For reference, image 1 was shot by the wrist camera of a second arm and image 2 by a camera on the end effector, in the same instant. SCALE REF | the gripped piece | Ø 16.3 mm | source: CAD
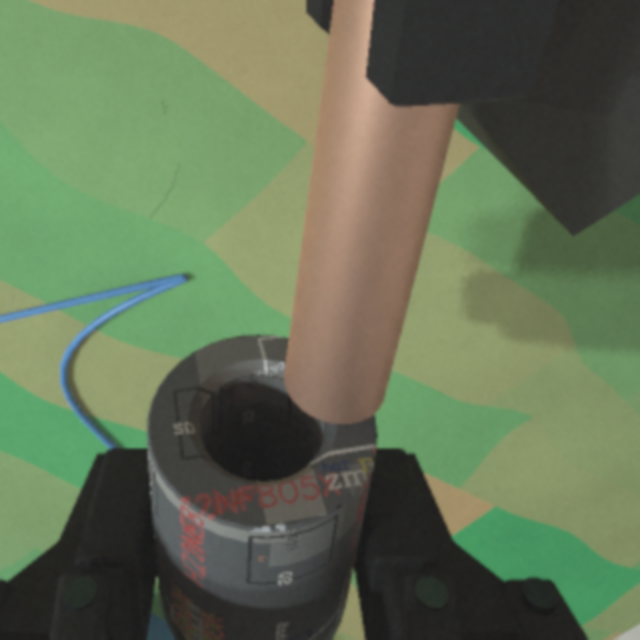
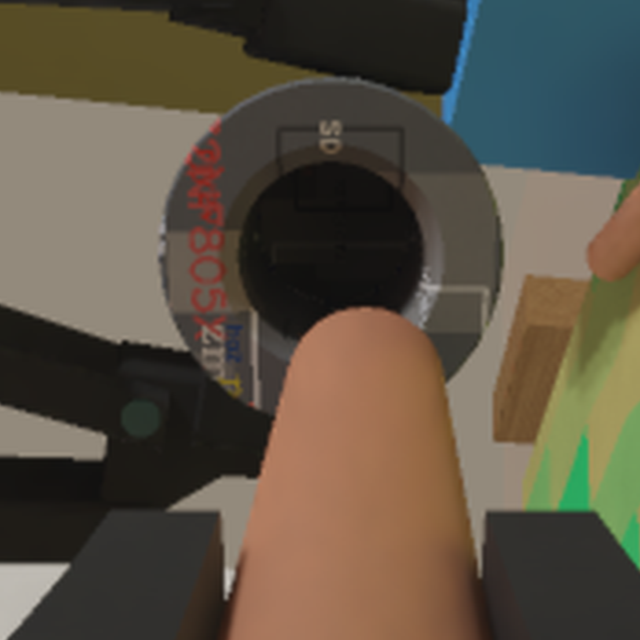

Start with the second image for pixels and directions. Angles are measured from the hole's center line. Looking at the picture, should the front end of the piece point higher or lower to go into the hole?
lower
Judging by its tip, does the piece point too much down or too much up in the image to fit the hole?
up
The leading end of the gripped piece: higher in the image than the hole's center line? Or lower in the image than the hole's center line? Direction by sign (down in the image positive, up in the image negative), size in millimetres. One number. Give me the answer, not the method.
13
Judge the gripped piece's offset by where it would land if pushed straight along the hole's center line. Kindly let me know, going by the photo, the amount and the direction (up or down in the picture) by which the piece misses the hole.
Down, 13 mm
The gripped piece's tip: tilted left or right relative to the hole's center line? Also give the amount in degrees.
Right, 1°
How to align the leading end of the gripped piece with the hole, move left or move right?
Left
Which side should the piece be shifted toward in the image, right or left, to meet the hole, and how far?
Left, 4 mm
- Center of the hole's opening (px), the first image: x=262, y=416
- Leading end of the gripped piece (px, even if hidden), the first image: x=334, y=383
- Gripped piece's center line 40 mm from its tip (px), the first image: x=375, y=171
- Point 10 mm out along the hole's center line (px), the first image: x=265, y=369
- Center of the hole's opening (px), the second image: x=331, y=261
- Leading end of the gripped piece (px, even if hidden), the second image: x=365, y=383
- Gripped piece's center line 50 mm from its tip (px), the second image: x=357, y=573
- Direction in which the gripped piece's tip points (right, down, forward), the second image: [0.02, -0.39, 0.92]
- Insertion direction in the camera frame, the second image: [0.00, -0.36, 0.93]
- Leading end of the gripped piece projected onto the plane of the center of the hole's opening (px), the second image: x=365, y=382
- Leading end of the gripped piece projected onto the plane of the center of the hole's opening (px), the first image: x=333, y=386
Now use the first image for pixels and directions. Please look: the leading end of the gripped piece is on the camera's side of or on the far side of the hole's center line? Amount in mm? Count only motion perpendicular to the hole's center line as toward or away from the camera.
Far side, 7 mm
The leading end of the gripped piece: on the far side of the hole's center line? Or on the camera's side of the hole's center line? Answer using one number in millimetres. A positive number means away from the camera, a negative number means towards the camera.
7
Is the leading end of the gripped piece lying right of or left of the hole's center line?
Right
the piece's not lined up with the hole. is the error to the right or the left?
to the right
